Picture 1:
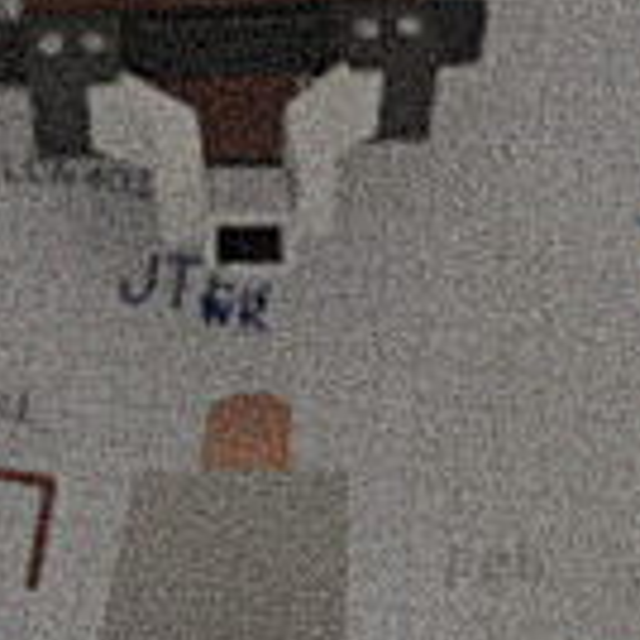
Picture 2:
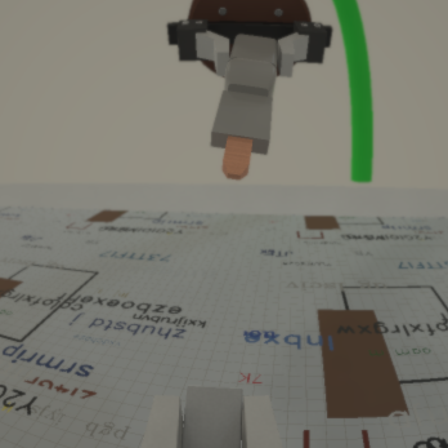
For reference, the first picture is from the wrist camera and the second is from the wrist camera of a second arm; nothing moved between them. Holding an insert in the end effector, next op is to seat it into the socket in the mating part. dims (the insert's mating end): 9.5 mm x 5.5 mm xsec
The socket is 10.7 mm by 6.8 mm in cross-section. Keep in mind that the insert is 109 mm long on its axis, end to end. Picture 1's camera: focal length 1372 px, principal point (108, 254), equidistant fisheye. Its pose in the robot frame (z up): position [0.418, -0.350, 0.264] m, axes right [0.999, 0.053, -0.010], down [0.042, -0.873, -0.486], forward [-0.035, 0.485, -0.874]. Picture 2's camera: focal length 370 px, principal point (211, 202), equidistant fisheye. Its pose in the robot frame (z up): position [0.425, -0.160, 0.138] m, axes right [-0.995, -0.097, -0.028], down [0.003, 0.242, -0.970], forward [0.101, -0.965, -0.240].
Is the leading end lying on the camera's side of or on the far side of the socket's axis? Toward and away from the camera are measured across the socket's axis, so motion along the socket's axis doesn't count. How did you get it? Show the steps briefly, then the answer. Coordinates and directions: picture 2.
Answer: Picture 2: leading end at (233, 176), socket at (215, 390)
Picture 1: leading end at (253, 402), socket at (249, 244)
Let g be the gap along the axis, d the offset away from picture 2's camera, and s the offset to the right in picture 2
s ≈ 2.2 mm
In picture 2 it looks 70.1 mm out along the axis: 0.98 g - 0.22 d = 70.1
In picture 1 it looks 18.3 mm out along the axis: 0.45 g + 0.89 d - 0.07 s = 18.3
Solving: g = 68.4 mm, d = -13.9 mm
Answer: camera's side
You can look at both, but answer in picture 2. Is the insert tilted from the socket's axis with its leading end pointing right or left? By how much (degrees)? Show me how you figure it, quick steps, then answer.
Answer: Leading end at (233, 176)
50 mm back along its center line: (247, 100)
If it were straight, that would be at (236, 99)
The difference has a component of 10.8 px right
At about 2.23 px/mm, that's 10.8 / 2.23 = 4.8 mm
Its tail end leans asin(4.8 / 50) = 6° that way, so its leading end points left
Answer: left, 6 degrees
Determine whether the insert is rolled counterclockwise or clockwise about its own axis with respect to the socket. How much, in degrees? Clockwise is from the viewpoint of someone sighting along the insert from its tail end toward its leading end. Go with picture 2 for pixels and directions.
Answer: counterclockwise, 4 degrees
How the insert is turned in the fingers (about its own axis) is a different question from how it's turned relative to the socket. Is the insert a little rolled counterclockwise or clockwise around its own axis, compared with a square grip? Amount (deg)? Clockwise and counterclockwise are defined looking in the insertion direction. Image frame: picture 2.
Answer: counterclockwise, 4 degrees
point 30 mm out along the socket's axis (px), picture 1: (257, 336)
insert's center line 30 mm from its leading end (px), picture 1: (235, 567)
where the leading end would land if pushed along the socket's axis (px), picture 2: (224, 378)
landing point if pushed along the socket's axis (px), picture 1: (234, 168)
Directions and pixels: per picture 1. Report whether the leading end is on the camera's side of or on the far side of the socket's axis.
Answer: camera's side
